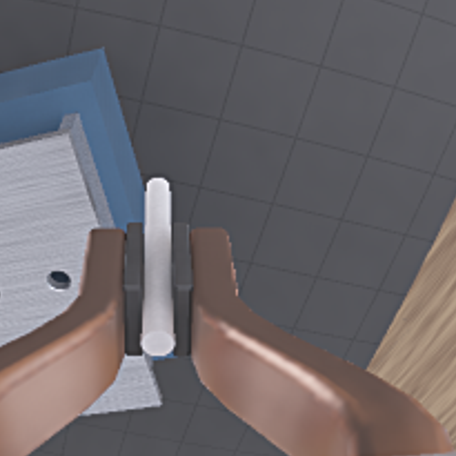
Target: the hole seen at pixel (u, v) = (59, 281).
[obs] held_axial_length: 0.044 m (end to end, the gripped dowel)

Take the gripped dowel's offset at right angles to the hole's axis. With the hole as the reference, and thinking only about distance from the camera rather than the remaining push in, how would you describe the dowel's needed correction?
Further from the camera
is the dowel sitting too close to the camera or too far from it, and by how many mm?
too close to the camera, 29 mm
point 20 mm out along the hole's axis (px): x=42, y=345
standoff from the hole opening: 5 mm
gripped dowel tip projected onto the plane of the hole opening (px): x=159, y=173
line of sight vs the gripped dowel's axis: 27°
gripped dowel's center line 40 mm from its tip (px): x=157, y=326
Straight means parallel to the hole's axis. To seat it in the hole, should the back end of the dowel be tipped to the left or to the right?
left
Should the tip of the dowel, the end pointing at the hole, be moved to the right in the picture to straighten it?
Yes
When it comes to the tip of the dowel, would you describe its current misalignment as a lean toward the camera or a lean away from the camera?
Away
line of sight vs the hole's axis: 38°
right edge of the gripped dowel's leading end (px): x=169, y=189
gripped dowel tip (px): x=157, y=187
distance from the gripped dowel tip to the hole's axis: 33 mm
